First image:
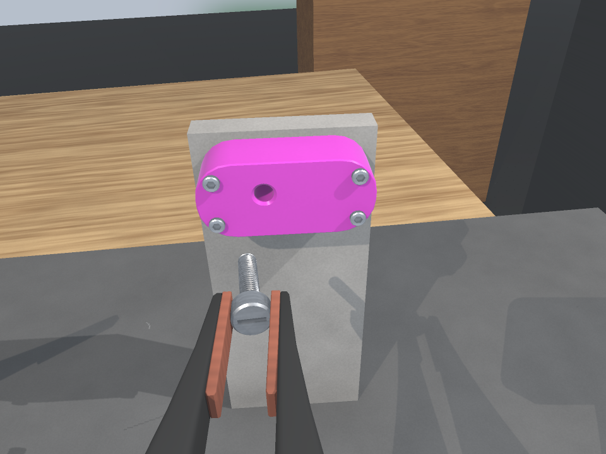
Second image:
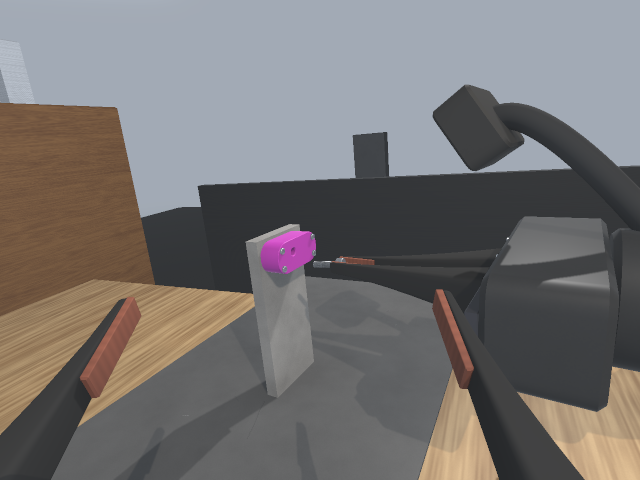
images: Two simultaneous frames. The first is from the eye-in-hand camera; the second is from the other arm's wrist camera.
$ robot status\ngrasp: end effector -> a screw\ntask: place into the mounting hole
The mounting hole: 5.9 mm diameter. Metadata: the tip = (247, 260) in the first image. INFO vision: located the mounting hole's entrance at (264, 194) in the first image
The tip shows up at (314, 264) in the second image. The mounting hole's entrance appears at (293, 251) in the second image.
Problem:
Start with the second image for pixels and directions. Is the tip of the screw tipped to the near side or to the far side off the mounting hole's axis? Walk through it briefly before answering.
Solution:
If it were straight, the screw would be seen about 59° from end-on
It's seen about 61° from end-on
Its back end leans 61 - 59 = 2° to the far side, so its tip points to the near side
Answer: Near side

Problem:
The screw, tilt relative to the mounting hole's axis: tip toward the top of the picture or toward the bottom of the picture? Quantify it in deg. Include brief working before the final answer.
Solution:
Tip at (314, 264)
10 mm back along its center line: (326, 264)
If it were straight, that would be at (325, 265)
The difference has a component of 1.3 px toward the top of the picture
At about 1.34 px/mm, that's 1.3 / 1.34 = 1.0 mm
Its back end leans asin(1.0 / 10) = 6° that way, so its tip points toward the bottom of the picture
Answer: Down, 6°

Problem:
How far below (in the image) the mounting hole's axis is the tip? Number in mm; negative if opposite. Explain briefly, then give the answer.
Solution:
Tip at (314, 264), mounting hole at (293, 251)
Gap along the axis ≈ 21.9 mm
Pushed straight in, it lands at (291, 262)
Its miss has a component of 10.7 px toward the bottom of the picture
Scale that way ≈ 1.26 px/mm
Offset = 10.7 / 1.26 = 8.5 mm
Answer: 8.5

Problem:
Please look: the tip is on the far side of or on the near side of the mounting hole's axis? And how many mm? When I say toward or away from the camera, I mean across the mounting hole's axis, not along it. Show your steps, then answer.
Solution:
The second image: tip at (314, 264), mounting hole at (293, 251)
The first image: tip at (247, 260), mounting hole at (264, 194)
Let g be the gap along the axis, d the offset away from the second image's camera, and s the offset downward in the second image
s ≈ 8.4 mm
In the second image it looks 16.7 mm out along the axis: 0.82 g + 0.57 d - 0.01 s = 16.7
In the first image it looks -4.5 mm across the axis (right is positive): 0.96 d - 0.29 s = -4.5
Solving: g = 22.0 mm, d = -2.2 mm
Answer: Near side, 2.2 mm
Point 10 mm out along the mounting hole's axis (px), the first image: (263, 213)
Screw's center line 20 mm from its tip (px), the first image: (251, 308)
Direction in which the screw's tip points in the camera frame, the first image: [-0.14, -0.50, 0.86]
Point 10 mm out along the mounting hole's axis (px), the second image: (304, 252)
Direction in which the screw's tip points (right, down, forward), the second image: [-0.89, 0.03, 0.46]
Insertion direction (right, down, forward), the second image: [-0.86, -0.06, 0.51]
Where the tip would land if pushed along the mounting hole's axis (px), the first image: (249, 215)

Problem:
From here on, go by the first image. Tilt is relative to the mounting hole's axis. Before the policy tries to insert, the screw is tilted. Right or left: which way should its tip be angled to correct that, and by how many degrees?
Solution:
Right, 4 degrees

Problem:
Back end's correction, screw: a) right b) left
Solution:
b

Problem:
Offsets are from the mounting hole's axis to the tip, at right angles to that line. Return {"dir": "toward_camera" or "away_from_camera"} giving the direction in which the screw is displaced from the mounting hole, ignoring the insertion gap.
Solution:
{"dir": "away_from_camera"}

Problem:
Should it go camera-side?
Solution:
Yes.
